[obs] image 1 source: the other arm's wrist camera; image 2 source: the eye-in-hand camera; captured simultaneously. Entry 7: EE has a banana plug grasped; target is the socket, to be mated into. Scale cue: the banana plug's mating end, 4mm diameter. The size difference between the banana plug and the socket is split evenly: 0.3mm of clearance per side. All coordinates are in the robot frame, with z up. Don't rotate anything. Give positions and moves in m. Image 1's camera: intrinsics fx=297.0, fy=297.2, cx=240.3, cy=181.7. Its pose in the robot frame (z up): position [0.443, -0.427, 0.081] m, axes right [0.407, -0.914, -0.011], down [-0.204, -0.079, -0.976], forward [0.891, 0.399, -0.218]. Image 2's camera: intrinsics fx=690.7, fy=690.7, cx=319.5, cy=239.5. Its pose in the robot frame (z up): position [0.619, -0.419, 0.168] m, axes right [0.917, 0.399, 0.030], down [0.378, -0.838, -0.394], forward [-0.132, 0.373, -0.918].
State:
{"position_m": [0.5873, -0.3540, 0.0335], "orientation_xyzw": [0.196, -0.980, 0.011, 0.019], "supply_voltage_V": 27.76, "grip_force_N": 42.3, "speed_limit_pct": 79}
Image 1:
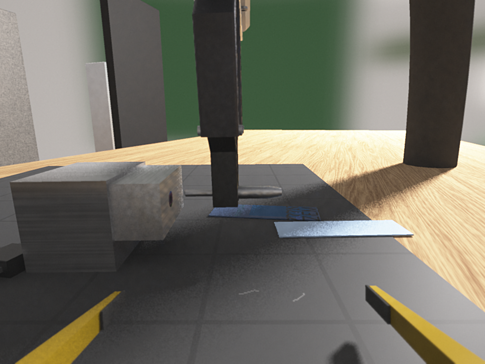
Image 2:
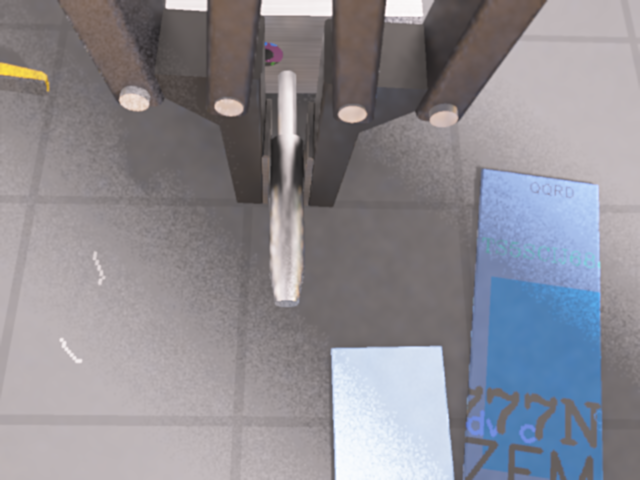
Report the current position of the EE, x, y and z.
[0.5873, -0.3540, 0.0335]
